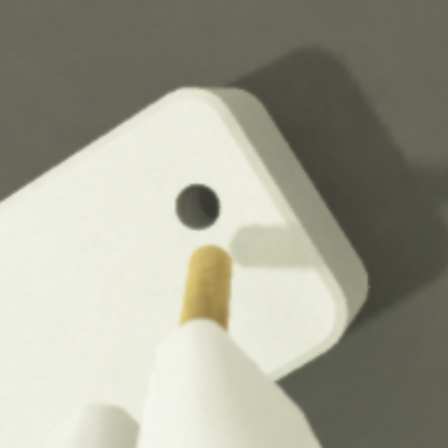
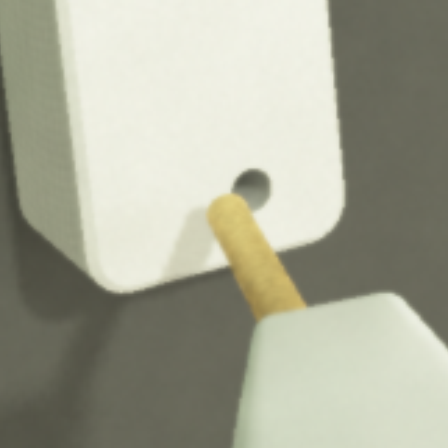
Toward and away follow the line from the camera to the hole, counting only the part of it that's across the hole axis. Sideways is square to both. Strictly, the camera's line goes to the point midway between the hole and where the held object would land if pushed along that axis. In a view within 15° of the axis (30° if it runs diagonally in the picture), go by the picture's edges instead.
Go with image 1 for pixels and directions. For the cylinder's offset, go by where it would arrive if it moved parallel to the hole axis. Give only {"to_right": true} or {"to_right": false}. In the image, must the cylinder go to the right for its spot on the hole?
{"to_right": false}

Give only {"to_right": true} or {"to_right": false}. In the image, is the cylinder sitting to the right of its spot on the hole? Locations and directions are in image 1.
{"to_right": true}

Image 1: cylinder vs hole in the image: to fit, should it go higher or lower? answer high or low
high

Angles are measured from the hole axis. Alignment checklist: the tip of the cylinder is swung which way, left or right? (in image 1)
left

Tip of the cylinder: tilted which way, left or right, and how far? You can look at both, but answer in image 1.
10° to the left

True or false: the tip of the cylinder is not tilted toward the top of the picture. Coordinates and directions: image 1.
False

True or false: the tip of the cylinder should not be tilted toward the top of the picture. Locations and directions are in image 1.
True
